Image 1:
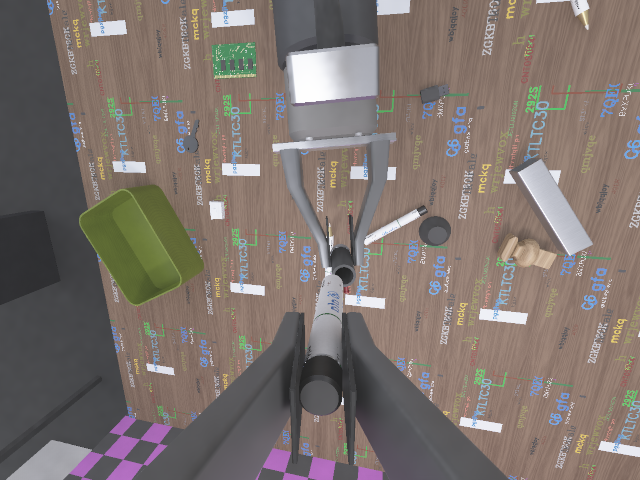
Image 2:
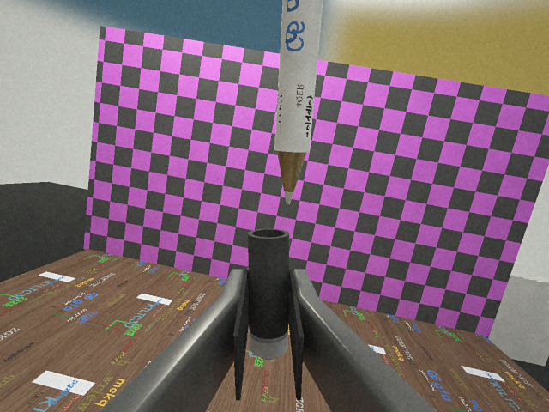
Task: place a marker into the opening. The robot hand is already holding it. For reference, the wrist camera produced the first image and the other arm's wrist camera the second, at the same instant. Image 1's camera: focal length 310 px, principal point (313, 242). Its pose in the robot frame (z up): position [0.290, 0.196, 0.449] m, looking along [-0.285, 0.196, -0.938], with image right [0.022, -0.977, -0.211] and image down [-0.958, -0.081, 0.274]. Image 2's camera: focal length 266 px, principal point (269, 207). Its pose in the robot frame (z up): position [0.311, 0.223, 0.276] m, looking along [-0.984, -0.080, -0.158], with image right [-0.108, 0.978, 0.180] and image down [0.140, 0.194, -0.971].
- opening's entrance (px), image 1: (343, 275)
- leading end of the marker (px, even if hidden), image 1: (333, 275)
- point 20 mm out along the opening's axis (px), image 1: (345, 288)
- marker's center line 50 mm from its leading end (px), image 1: (330, 303)
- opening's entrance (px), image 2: (268, 233)
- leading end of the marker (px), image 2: (288, 203)
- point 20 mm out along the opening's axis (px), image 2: (268, 183)
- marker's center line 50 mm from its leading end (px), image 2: (298, 55)
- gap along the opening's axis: 12.8 mm
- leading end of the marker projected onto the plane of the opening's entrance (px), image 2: (287, 237)
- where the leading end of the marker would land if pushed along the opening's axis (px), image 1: (332, 268)

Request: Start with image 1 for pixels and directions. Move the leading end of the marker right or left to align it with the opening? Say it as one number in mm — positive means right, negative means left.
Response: 7.0

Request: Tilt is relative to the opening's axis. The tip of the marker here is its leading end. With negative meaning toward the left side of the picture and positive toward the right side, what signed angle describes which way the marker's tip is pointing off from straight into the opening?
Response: +3°

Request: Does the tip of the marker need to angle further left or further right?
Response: Further left

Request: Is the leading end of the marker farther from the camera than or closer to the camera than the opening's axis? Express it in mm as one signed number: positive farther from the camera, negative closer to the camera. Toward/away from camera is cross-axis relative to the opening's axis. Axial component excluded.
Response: -6.6

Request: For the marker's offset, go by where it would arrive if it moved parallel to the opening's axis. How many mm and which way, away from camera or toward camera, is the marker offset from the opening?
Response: 6.6 mm toward the camera.

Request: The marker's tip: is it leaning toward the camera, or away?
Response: away

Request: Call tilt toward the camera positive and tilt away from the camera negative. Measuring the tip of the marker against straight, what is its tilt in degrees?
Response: -7°
